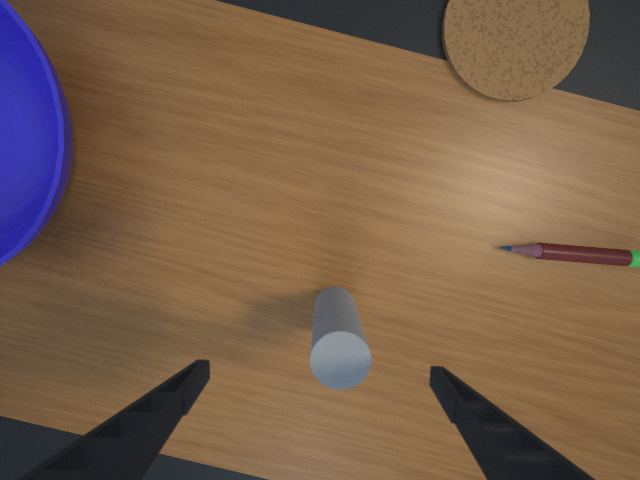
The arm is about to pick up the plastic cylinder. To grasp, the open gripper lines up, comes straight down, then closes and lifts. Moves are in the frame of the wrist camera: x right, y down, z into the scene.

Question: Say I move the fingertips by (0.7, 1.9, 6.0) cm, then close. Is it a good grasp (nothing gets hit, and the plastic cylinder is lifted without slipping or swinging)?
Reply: No.
